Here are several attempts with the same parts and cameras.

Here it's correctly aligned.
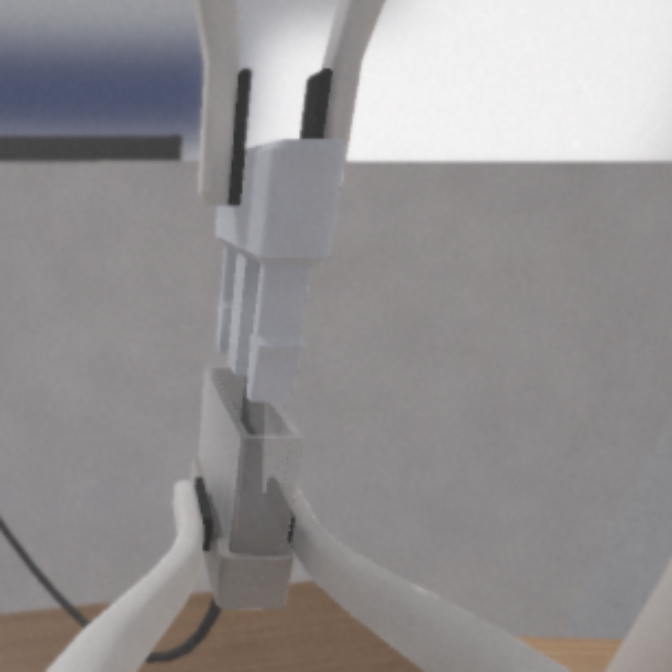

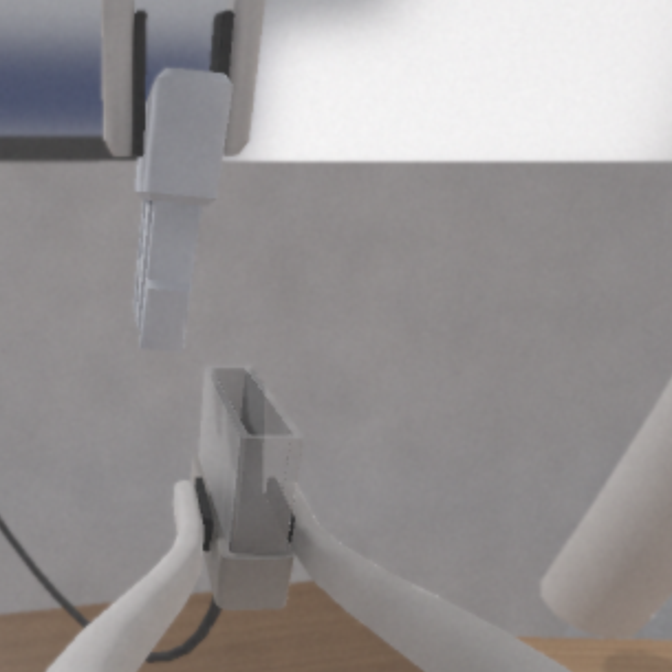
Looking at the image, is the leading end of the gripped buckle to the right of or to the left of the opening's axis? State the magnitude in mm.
17.4 mm left
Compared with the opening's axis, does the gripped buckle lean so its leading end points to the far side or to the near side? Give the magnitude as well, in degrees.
1° to the near side
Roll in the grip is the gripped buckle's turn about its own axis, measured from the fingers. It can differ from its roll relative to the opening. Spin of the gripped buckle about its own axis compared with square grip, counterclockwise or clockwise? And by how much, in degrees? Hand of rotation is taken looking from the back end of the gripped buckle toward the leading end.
2° clockwise
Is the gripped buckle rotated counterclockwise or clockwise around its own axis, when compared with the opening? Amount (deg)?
0°
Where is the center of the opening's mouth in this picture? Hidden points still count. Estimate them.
(246, 396)

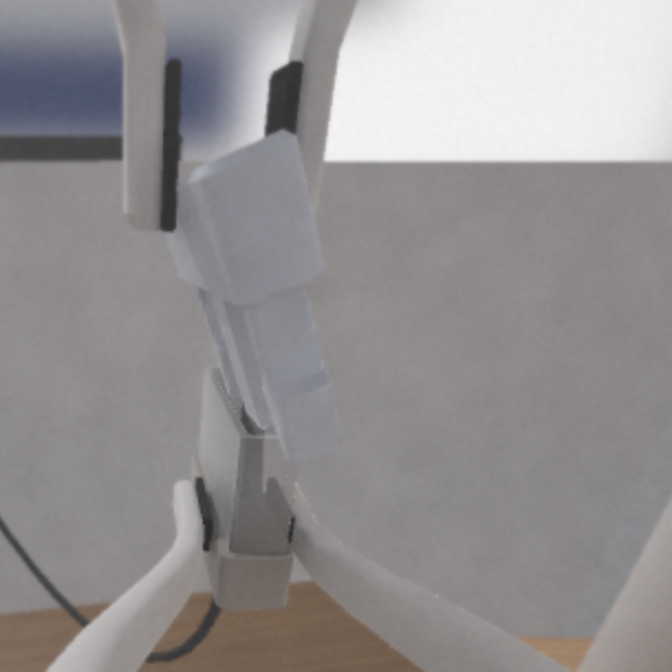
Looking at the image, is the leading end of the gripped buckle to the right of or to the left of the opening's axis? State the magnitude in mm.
5.0 mm right
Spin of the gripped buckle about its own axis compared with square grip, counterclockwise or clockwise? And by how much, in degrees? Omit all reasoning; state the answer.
1° clockwise
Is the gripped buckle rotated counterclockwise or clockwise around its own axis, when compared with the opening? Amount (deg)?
4° counterclockwise
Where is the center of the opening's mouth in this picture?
(246, 396)
